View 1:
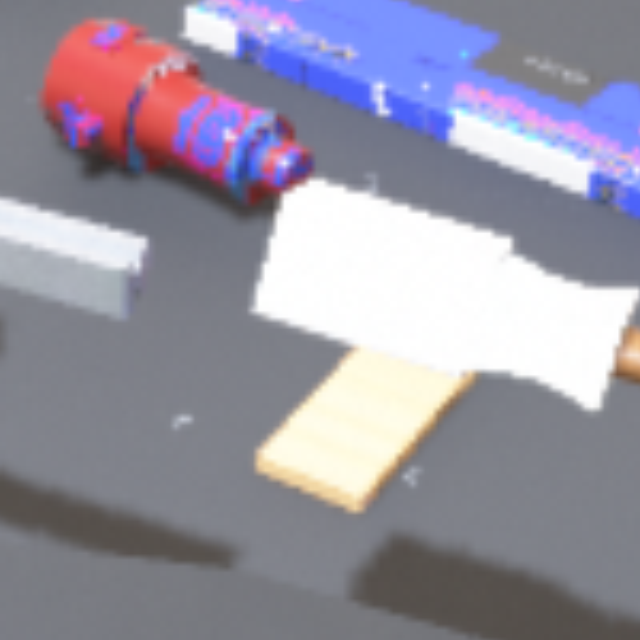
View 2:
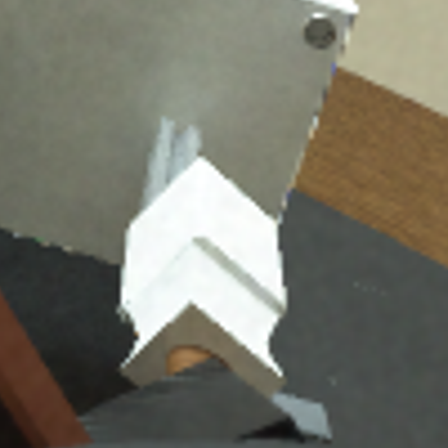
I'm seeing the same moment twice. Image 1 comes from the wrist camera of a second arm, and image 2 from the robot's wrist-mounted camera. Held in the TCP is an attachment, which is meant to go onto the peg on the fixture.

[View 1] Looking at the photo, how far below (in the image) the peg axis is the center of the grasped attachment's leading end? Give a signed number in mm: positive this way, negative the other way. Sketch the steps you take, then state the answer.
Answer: Leading end at (283, 245), peg at (137, 279)
Gap along the axis ≈ 16.3 mm
Pushed straight on, it lands at (151, 209)
Its miss has a component of 71.2 px toward the top of the picture
Scale that way ≈ 8.66 px/mm
Offset = 71.2 / 8.66 = 8.2 mm
Final answer: -8.2

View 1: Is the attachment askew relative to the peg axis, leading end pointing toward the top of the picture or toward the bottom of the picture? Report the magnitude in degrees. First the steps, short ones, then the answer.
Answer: Leading end at (283, 245)
30 mm back along its center line: (540, 326)
If it were straight, that would be at (541, 314)
The difference has a component of 10.9 px toward the bottom of the picture
At about 9.17 px/mm, that's 10.9 / 9.17 = 1.2 mm
Its rear end leans asin(1.2 / 30) = 2° that way, so its leading end points toward the top of the picture
Final answer: 2 degrees up

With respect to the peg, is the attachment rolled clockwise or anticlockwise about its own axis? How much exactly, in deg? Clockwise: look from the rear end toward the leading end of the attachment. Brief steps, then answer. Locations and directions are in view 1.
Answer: Across its leading end, its midline runs from (267, 304) to (300, 185)
Matched to the peg, that would run from (274, 294) to (292, 194)
So it's rolled about 25° clockwise
Final answer: 25 degrees clockwise

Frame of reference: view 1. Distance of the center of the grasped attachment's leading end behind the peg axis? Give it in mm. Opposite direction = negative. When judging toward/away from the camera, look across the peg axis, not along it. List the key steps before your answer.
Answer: View 1: leading end at (283, 245), peg at (137, 279)
View 2: leading end at (202, 227), peg at (163, 232)
Let g be the gap along the axis, d the offset away from view 1's camera, and s the offset downward in view 1
s ≈ -8.2 mm
In view 1 it looks 14.9 mm out along the axis: 0.95 g + 0.32 d + 0.01 s = 14.9
In view 2 it looks 4.9 mm across the axis (right is positive): 0.67 d - 0.74 s = 4.9
Solving: g = 16.4 mm, d = -1.7 mm
Final answer: -1.7

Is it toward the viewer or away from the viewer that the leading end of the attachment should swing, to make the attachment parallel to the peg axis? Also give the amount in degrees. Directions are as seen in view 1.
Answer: 5 degrees away

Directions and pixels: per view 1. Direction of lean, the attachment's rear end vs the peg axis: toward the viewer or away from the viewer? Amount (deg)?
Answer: 5 degrees away
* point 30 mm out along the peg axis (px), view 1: (382, 348)
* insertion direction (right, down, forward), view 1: [-0.91, -0.26, 0.33]
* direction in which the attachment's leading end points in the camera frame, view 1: [-0.92, -0.30, 0.25]
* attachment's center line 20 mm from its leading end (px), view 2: (202, 296)
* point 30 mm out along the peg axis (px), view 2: (153, 310)
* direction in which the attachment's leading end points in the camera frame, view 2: [-0.11, -0.46, 0.88]
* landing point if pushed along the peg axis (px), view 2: (203, 191)
